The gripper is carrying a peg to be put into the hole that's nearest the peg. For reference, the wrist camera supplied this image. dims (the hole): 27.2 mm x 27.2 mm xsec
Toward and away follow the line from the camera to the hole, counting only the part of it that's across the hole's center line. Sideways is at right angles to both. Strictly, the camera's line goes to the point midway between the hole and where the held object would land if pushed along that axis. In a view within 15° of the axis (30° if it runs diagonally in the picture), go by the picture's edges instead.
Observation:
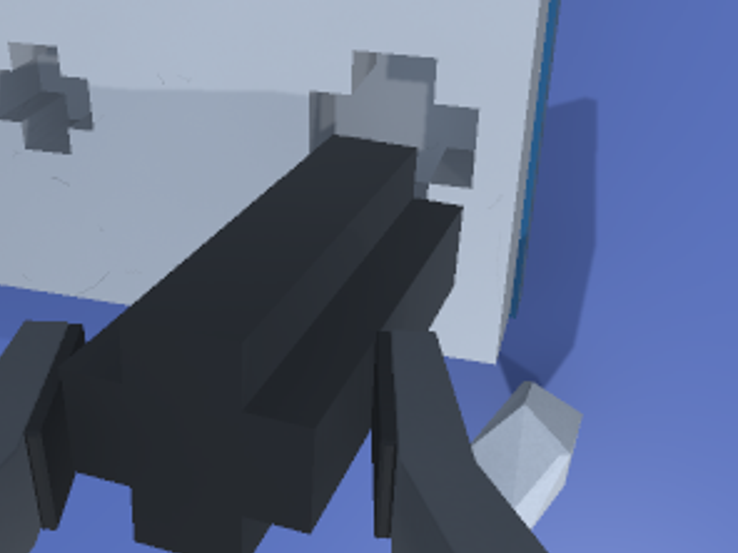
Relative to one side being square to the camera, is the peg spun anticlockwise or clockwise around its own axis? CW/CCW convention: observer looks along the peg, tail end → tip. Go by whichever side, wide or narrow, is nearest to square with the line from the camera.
anticlockwise
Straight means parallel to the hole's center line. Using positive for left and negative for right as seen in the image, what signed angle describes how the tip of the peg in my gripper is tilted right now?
-5°
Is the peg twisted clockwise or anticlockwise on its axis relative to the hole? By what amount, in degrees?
clockwise, 1°
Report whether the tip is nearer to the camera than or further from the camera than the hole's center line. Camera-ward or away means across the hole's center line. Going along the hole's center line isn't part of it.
further
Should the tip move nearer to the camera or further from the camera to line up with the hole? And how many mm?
nearer, 2.2 mm
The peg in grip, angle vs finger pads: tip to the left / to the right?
right
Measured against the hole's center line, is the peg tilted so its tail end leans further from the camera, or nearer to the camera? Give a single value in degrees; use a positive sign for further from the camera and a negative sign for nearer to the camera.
-2
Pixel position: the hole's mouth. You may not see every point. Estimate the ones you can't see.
[390, 139]
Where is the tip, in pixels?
[368, 230]
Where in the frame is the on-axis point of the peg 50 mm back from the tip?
[218, 408]
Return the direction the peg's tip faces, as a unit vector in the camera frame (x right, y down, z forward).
[0.33, -0.47, 0.82]
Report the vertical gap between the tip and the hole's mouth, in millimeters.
24.9 mm
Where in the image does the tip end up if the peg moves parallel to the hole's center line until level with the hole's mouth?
[406, 164]
